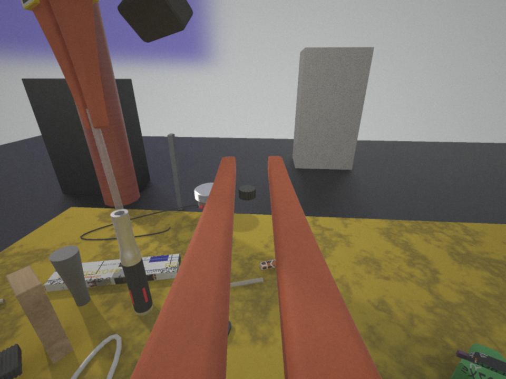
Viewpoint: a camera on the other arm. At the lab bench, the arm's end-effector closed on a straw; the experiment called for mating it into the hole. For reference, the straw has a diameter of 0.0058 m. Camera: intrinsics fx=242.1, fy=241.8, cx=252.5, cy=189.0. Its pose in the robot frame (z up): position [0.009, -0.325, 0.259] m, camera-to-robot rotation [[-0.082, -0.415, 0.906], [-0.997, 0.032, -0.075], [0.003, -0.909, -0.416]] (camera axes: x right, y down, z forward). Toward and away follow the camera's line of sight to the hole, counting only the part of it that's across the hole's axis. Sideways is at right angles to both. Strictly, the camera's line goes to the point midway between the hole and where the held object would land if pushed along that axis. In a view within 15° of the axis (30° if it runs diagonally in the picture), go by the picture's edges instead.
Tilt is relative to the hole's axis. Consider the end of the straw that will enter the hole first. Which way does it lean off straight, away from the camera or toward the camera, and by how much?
Toward the camera, 7.6°
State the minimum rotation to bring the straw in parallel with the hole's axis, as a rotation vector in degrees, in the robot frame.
[5, -6, 0]
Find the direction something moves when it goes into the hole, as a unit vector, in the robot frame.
[0.00, 0.00, -1.00]
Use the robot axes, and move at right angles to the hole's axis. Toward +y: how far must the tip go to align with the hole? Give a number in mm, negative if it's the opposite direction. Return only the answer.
1
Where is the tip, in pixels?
(119, 209)
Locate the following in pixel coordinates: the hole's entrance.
(119, 213)
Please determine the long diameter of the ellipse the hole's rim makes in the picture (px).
11 px
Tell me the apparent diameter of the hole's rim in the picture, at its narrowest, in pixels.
4 px
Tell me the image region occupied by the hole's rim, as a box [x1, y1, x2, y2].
[114, 210, 124, 215]
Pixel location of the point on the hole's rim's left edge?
(114, 214)
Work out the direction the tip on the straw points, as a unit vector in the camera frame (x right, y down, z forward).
[0.09, 0.94, 0.32]
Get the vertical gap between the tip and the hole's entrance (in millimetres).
3 mm
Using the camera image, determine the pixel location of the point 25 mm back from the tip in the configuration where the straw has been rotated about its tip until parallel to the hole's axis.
(112, 182)
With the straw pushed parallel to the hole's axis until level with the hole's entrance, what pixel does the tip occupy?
(120, 212)
